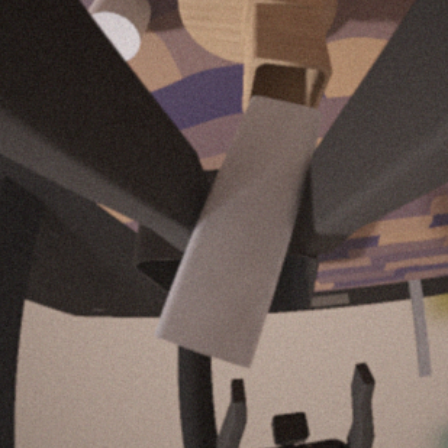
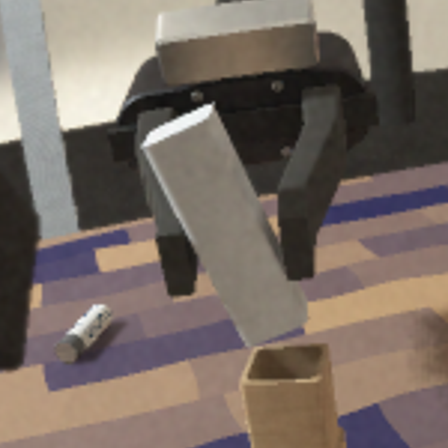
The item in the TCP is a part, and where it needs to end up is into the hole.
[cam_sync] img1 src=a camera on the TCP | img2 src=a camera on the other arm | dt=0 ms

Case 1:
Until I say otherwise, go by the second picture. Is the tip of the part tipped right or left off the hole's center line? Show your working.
Tip at [276, 321]
50 mm back along its center line: [209, 188]
If it were straight, that would be at [257, 174]
The difference has a component of 49.3 px left
At about 3.23 px/mm, that's 49.3 / 3.23 = 15.3 mm
Its back end leans asin(15.3 / 50) = 18° that way, so its tip points right
Answer: Right

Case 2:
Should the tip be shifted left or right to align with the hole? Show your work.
Tip at [276, 321], hole at [285, 363]
Gap along the axis ≈ 15.7 mm
Pushed straight in, it lands at [282, 363]
Its miss has a component of 3.0 px left
Scale that way ≈ 2.98 px/mm
Offset = 3.0 / 2.98 = 1.0 mm
Answer: Right

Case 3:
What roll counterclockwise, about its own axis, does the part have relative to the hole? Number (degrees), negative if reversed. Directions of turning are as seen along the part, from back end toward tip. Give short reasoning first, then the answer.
Across its tip, its midline runs from [246, 334] to [307, 308]
Matched to the hole, that would run from [246, 331] to [307, 310]
So it's rolled about 10° counterclockwise
Answer: +10

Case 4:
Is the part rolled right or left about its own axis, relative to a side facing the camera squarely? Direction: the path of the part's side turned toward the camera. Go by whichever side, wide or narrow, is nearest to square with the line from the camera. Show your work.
Across its tip, its midline runs from [246, 334] to [307, 308]
Square to the camera, that would run from [246, 336] to [306, 305]
So it's rolled about 11° left
Answer: Left
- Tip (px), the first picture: [284, 125]
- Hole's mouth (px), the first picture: [285, 91]
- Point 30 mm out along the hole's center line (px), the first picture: [290, 162]
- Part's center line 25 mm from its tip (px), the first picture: [261, 190]
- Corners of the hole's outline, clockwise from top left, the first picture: [256, 61], [328, 71], [309, 117], [247, 110]
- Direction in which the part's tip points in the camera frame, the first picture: [0.28, -0.86, 0.41]
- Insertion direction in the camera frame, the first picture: [-0.02, -0.90, 0.44]
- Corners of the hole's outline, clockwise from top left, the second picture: [257, 348], [324, 345], [315, 379], [244, 381]
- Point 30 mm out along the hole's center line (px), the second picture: [274, 281]
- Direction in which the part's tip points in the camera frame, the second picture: [0.38, 0.84, 0.40]
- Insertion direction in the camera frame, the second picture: [0.08, 0.92, 0.39]
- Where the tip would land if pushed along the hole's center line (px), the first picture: [282, 91]
